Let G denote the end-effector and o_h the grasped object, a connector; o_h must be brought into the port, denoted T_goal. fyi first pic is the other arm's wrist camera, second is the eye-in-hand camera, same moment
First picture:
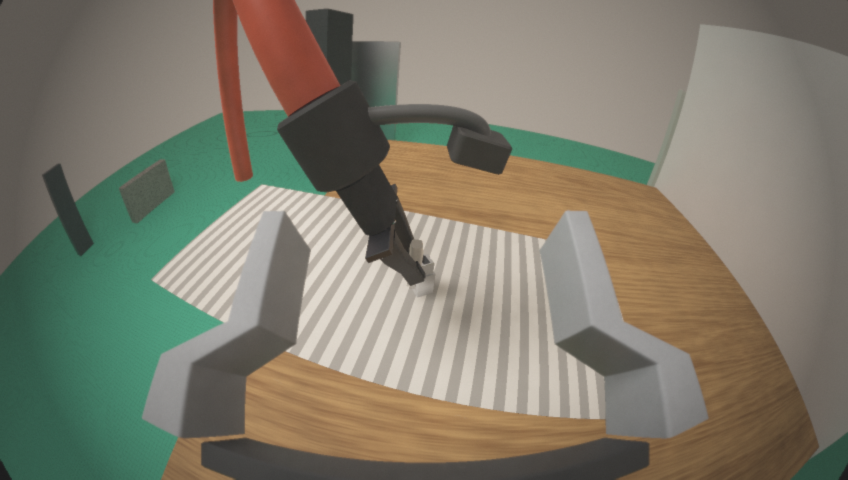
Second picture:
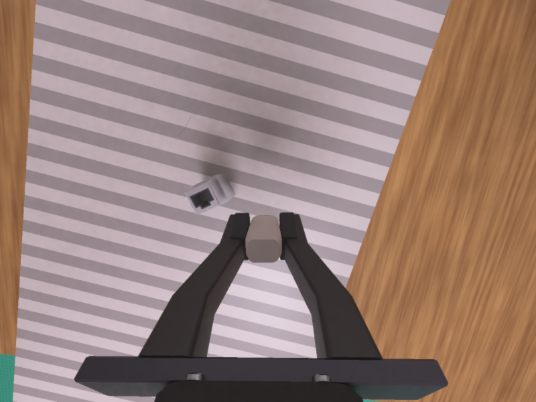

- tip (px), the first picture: [412, 285]
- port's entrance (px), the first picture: [424, 259]
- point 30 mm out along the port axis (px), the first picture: [426, 238]
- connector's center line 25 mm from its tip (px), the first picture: [414, 267]
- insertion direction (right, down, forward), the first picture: [-0.08, 0.81, 0.58]
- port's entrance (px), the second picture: [201, 198]
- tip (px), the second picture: [265, 219]
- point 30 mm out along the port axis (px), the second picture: [183, 208]
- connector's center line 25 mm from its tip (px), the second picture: [264, 230]
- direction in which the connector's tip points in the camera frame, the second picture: [0.00, -0.15, 0.99]
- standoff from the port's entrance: 1.5 mm
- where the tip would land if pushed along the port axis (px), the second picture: [265, 219]
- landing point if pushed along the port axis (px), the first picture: [411, 286]
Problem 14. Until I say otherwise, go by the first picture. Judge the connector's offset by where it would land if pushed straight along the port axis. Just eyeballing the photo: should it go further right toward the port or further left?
It should go further right.
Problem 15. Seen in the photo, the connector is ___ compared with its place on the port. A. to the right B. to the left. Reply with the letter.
B
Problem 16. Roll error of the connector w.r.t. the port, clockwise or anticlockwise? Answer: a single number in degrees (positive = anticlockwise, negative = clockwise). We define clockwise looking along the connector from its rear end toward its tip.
-24
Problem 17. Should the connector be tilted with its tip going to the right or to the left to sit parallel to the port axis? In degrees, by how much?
2° right
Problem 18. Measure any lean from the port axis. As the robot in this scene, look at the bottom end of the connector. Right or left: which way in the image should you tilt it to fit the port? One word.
right
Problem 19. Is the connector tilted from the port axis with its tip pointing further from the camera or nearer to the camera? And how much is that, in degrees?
1° further
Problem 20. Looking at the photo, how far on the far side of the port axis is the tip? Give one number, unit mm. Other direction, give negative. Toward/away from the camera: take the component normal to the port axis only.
-42.2
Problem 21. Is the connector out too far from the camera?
No
